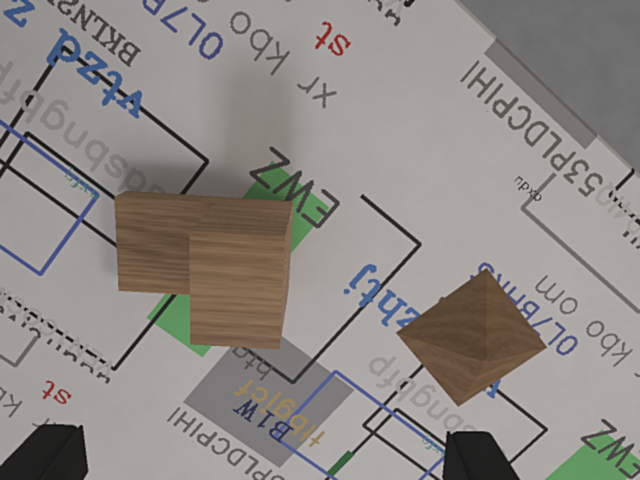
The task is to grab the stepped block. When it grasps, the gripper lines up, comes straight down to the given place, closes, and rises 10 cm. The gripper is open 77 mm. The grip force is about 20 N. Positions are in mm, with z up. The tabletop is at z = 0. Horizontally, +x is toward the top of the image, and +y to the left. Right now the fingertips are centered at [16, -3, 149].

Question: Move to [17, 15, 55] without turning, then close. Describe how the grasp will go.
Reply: It's held firmly, and lifts cleanly.
